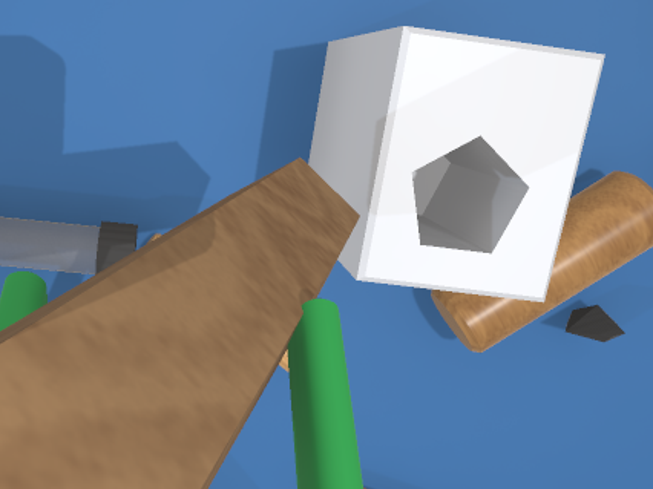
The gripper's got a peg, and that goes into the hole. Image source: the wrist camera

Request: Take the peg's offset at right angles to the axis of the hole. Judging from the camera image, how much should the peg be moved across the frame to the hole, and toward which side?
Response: 41.2 mm toward the right
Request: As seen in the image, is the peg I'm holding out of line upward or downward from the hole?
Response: downward
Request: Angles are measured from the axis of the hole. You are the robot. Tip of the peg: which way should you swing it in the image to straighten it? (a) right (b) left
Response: b
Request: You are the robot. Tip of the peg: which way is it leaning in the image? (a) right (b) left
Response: a
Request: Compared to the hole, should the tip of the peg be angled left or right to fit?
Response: Left.
